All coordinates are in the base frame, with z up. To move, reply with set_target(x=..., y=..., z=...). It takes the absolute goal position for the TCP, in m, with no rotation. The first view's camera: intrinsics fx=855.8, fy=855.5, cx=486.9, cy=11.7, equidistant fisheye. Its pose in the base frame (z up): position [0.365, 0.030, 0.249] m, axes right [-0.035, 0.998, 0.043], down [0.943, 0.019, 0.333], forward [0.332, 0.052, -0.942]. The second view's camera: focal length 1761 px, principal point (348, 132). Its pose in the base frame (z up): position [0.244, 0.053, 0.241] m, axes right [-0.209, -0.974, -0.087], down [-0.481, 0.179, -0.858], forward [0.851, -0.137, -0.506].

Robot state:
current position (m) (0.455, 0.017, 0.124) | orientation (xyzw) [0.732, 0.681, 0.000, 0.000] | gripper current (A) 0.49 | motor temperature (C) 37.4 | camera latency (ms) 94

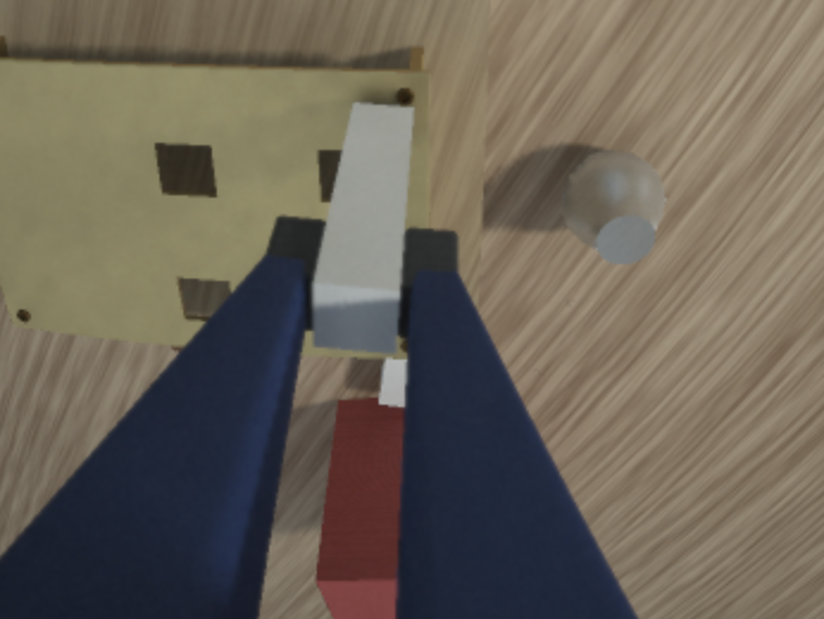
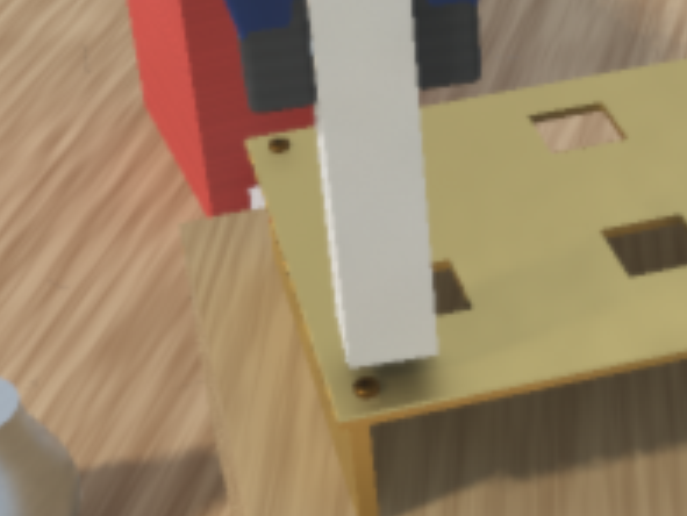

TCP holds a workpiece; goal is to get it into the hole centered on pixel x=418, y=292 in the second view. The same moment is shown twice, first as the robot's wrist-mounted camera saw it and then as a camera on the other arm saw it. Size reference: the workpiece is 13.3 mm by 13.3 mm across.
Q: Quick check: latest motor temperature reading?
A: 37.4 C
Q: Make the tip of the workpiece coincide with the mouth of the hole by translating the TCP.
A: set_target(x=0.469, y=0.009, z=0.120)
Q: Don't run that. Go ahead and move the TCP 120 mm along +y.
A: set_target(x=0.455, y=0.137, z=0.124)
